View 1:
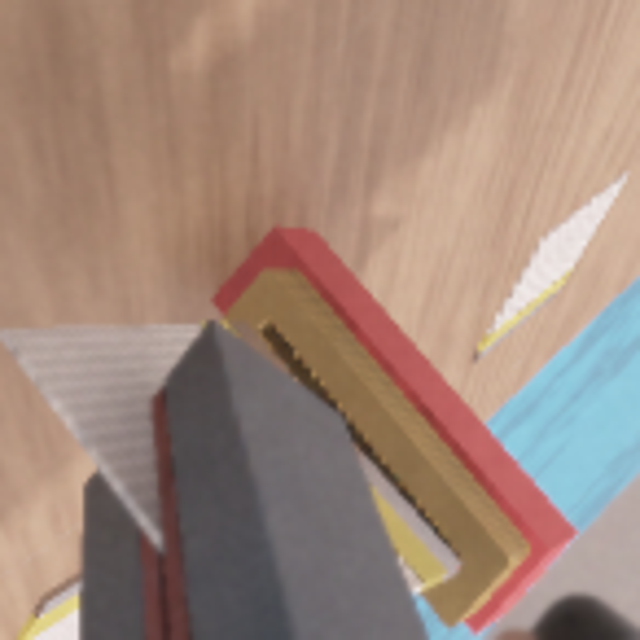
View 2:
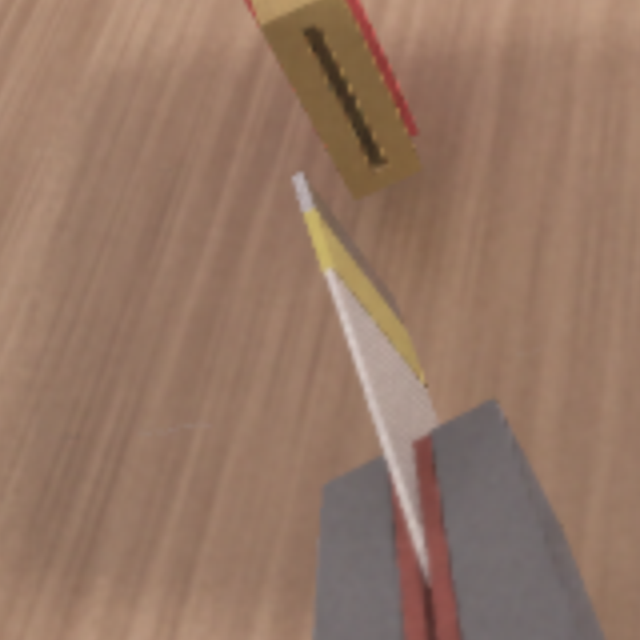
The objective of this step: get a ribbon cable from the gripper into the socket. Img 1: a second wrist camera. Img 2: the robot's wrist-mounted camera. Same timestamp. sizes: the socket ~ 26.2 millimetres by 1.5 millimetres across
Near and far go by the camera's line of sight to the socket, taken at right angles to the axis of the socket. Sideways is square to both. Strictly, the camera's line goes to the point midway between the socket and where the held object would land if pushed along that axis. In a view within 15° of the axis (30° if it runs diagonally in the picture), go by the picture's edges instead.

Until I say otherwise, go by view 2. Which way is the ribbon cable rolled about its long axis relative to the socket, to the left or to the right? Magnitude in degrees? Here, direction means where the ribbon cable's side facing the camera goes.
Left, 3.8°
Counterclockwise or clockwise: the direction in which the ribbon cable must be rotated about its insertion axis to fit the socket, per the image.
clockwise
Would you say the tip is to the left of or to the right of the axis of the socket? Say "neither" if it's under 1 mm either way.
Left
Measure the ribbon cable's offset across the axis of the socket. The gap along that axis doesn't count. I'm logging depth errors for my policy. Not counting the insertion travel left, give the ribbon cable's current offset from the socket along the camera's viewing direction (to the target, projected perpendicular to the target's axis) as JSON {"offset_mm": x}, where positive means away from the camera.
{"offset_mm": -2.3}
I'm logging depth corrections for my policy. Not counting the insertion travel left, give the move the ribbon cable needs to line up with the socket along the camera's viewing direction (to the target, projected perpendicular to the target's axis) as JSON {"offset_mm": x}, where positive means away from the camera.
{"offset_mm": 2.3}
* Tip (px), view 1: [343, 439]
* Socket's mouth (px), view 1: [351, 436]
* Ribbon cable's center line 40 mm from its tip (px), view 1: [131, 483]
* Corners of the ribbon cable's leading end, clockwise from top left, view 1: [245, 322], [461, 563], [454, 573], [238, 330]
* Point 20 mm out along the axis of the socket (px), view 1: [274, 455]
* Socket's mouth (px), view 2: [347, 102]
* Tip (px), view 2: [346, 240]
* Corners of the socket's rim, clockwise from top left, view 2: [303, 32], [316, 26], [386, 165], [374, 171]
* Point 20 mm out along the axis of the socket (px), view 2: [408, 260]
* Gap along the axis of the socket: 17.0 mm
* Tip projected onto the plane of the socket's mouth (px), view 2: [299, 106]
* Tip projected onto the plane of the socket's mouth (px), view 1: [403, 425]
